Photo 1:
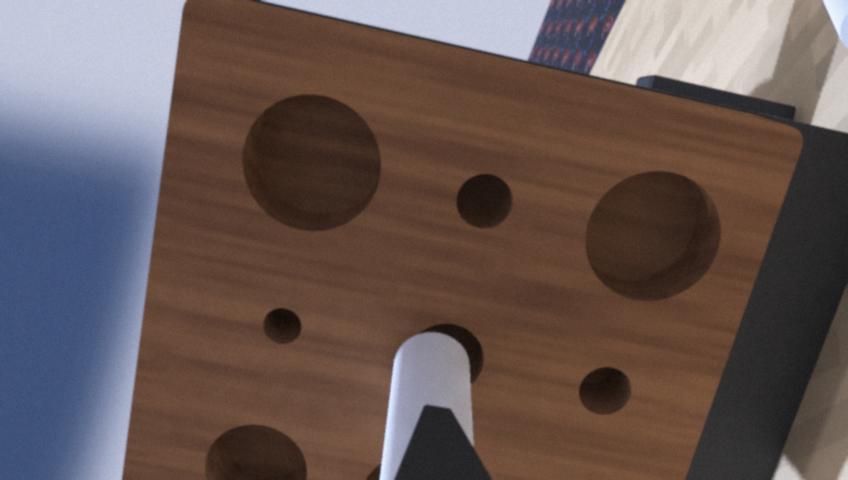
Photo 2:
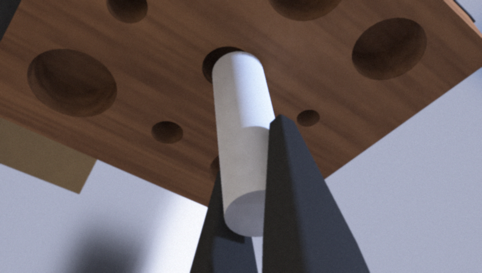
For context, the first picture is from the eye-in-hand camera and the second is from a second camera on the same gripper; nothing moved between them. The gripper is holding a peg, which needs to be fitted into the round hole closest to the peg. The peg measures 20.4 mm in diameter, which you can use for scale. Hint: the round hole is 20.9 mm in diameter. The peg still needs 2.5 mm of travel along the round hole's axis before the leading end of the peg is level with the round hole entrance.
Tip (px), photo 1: (431, 365)
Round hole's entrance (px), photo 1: (445, 359)
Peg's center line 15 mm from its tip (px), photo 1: (430, 395)
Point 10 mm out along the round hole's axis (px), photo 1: (446, 375)
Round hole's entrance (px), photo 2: (227, 68)
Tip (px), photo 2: (237, 73)
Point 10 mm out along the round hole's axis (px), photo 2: (228, 83)
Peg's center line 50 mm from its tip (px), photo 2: (251, 160)
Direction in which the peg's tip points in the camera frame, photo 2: [-0.09, -0.65, 0.75]
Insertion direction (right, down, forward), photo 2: [-0.03, -0.70, 0.71]
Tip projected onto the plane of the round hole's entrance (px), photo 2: (237, 70)
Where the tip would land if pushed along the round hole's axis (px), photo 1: (431, 361)
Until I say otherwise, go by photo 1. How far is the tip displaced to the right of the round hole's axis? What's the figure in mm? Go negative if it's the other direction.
-3.9
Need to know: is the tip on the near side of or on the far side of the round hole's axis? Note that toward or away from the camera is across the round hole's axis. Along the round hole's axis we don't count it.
Far side
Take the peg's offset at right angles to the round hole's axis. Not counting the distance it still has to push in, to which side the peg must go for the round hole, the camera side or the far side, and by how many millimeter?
To the camera side, 0.7 mm.
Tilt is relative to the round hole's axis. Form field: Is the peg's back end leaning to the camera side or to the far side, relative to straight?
The back end leans 5° to the far side.
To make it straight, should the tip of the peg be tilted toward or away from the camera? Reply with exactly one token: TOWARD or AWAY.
AWAY
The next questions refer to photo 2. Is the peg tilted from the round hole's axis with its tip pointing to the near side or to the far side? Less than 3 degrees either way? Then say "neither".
Far side
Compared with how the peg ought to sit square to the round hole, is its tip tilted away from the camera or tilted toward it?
Away from the camera
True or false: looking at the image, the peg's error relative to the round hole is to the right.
True
